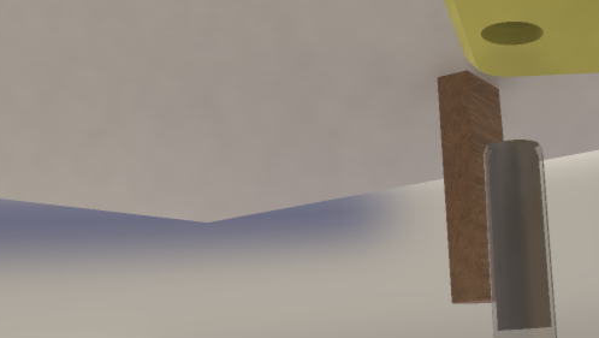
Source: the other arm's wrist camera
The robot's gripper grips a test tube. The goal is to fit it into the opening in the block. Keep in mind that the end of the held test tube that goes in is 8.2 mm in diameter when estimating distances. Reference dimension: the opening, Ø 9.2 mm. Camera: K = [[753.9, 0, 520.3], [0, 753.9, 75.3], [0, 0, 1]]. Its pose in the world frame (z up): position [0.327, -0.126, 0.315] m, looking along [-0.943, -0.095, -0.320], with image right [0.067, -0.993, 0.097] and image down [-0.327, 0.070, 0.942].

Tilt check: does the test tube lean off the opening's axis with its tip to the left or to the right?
Left
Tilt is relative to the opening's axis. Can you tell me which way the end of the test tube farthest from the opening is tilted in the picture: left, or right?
Right
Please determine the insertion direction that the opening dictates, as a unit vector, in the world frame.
[0.01, -0.07, -1.00]
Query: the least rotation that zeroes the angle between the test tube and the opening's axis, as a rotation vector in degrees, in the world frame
[-2, 1, 0]
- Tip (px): [512, 145]
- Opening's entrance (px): [512, 33]
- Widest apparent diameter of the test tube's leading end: 53 px
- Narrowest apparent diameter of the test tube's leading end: 12 px
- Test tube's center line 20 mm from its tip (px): [522, 295]
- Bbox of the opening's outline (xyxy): [480, 21, 543, 45]
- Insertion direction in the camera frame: [-0.03, -0.95, 0.32]
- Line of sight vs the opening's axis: 68.1°
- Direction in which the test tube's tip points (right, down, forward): [-0.07, -0.95, 0.31]
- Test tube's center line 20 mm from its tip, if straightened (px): [516, 296]
